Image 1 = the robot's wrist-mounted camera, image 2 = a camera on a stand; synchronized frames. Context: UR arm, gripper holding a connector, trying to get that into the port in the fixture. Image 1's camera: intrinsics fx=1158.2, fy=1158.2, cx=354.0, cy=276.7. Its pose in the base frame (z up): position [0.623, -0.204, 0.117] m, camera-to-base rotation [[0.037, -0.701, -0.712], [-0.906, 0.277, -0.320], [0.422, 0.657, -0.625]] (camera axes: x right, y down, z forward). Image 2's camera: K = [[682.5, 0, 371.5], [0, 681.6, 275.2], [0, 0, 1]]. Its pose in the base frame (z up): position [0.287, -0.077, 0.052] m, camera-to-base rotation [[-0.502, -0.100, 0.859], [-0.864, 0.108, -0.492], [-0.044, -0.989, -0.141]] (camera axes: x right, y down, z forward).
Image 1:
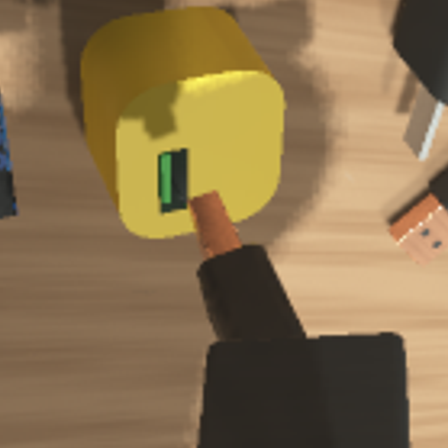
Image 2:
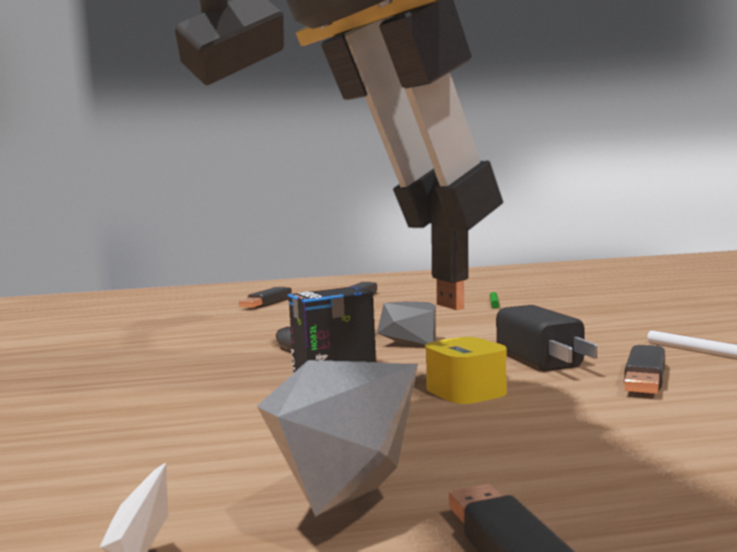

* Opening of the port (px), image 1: (173, 181)
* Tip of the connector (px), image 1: (208, 221)
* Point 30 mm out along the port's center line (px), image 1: (242, 310)
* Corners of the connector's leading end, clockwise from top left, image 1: (186, 198), (216, 188), (228, 242), (200, 252)
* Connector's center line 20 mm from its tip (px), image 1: (254, 324)
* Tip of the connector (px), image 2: (450, 307)
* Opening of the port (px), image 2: (460, 349)
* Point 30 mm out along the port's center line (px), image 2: (458, 276)
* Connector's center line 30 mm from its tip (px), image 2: (449, 234)
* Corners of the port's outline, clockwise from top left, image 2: (446, 347), (456, 345), (473, 352), (463, 353)
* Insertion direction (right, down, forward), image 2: [0.04, 0.99, 0.14]
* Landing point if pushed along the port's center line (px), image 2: (451, 346)
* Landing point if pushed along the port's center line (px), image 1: (170, 152)

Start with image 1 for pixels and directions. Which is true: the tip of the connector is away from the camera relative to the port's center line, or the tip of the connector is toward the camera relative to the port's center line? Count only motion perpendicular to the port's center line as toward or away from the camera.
Toward

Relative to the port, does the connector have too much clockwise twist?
No.

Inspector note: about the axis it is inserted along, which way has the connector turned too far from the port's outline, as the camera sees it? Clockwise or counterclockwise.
counterclockwise
